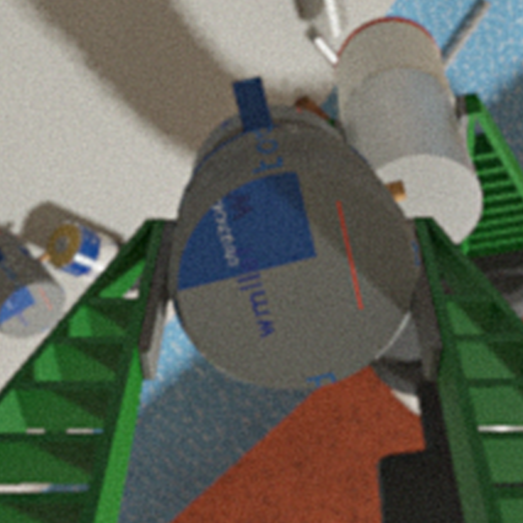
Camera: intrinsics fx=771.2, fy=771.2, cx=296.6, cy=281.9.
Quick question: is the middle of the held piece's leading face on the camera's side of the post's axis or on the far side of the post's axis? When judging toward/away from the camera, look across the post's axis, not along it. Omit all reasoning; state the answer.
camera's side
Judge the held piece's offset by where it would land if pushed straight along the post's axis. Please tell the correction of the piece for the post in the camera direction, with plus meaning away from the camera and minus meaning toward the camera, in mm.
+13.2 mm
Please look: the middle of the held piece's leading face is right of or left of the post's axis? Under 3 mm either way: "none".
left
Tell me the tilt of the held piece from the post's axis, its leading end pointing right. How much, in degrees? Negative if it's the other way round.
-7
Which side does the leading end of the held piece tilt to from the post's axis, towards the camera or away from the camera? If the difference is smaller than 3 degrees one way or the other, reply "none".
away
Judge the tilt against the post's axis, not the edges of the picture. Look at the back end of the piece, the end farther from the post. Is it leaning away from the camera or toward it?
Toward it
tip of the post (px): [417, 209]
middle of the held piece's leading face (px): [273, 189]
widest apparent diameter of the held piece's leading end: 168 px
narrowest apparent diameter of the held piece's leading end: 161 px
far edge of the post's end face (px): [418, 257]
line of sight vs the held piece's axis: 17 degrees
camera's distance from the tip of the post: 16.0 cm
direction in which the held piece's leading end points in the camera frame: [-0.10, -0.39, 0.91]
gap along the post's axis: 6.3 mm
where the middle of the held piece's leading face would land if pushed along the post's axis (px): [274, 170]
